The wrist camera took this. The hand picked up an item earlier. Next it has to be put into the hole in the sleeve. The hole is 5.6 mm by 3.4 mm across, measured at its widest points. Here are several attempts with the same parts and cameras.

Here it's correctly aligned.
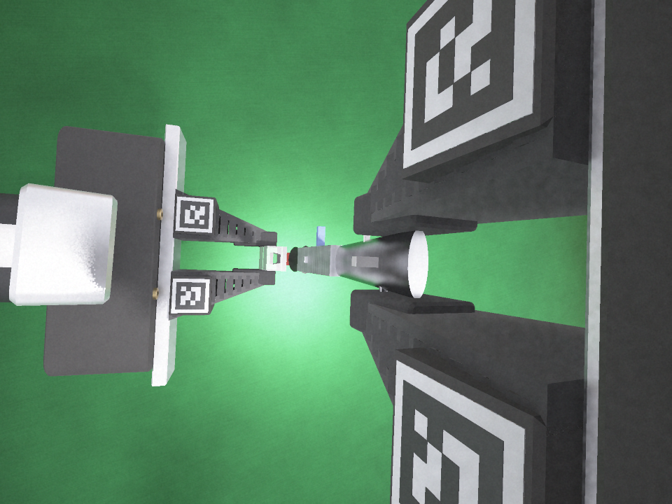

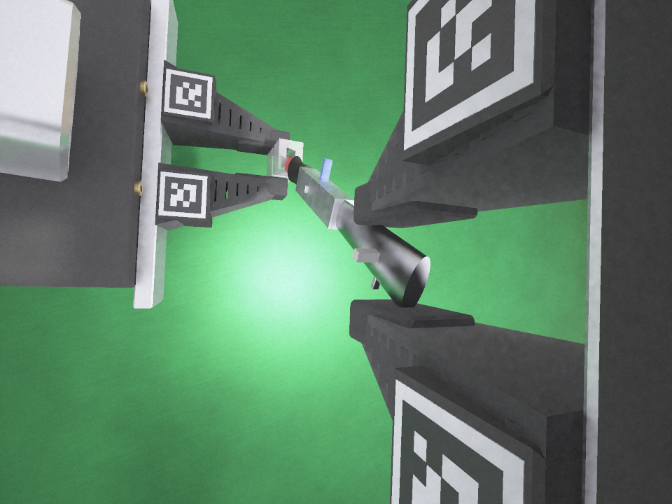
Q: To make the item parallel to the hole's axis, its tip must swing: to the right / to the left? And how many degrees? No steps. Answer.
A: right, 1°
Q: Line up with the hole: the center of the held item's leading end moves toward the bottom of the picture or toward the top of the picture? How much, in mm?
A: up, 3.5 mm
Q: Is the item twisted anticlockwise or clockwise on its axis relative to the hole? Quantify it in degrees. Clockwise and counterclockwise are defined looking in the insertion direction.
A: 0°
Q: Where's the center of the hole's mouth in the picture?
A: (290, 155)

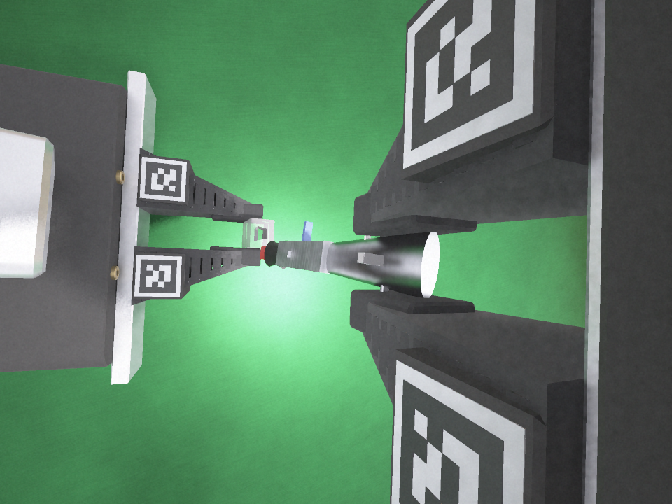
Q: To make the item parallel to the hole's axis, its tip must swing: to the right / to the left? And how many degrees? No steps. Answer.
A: right, 7°
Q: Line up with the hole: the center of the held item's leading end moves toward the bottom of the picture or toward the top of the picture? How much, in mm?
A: up, 7.7 mm
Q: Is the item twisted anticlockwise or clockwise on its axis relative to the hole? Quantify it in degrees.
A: clockwise, 5°
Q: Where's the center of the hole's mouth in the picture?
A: (262, 233)

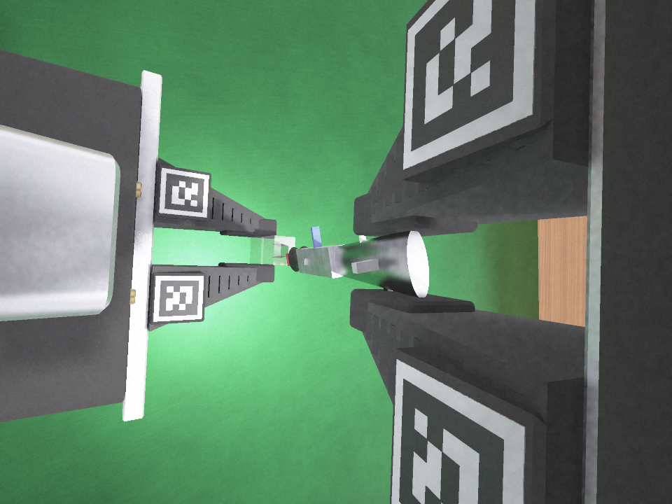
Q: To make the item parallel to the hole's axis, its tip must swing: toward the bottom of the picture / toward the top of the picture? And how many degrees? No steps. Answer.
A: 0°
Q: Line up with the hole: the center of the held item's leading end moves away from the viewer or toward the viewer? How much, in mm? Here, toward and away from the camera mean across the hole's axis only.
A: toward, 1.8 mm
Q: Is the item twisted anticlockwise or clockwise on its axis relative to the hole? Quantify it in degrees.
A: anticlockwise, 11°
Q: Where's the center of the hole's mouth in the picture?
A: (284, 250)
